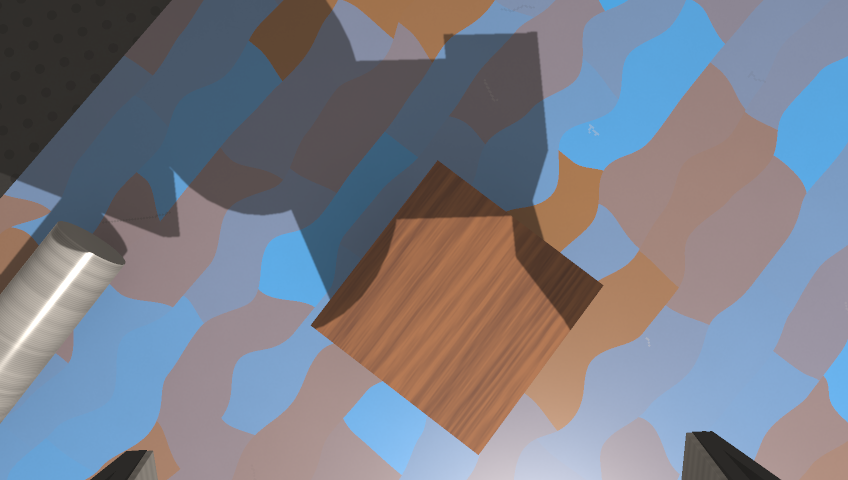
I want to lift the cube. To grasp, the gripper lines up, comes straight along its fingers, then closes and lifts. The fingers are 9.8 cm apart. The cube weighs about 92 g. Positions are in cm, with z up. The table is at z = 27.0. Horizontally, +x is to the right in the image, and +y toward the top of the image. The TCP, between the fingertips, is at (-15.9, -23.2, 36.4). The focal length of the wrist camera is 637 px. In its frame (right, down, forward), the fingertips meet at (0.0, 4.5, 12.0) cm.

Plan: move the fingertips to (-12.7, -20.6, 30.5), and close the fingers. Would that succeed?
No

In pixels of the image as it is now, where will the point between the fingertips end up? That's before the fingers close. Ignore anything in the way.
(532, 320)
